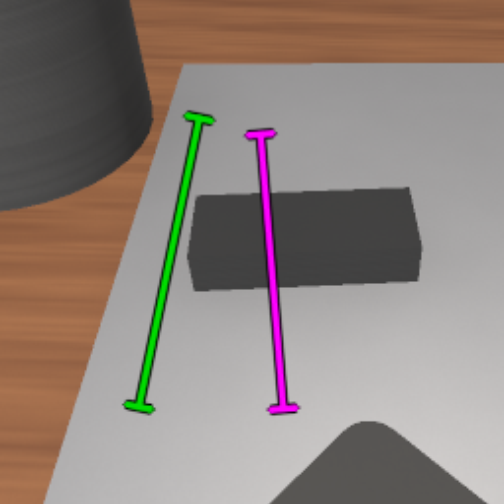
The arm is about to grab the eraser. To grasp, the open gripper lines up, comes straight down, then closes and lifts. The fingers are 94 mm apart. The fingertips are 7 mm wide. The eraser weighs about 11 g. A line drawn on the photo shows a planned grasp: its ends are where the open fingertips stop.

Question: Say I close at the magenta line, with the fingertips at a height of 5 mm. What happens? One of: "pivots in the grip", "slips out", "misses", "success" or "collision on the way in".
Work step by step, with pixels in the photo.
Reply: Open fingertips: (260, 134) and (283, 408)
Way in: clear.
The fingers overlap it by 6 mm from their tips.
Width at the pads: 21 mm
Once gripped, the pads press on it head-on.
Weight: about 11 g
Center of mass: (305, 237), 9 mm horizontally from the middle of where it's gripped
The pads can hold that.
Answer: success
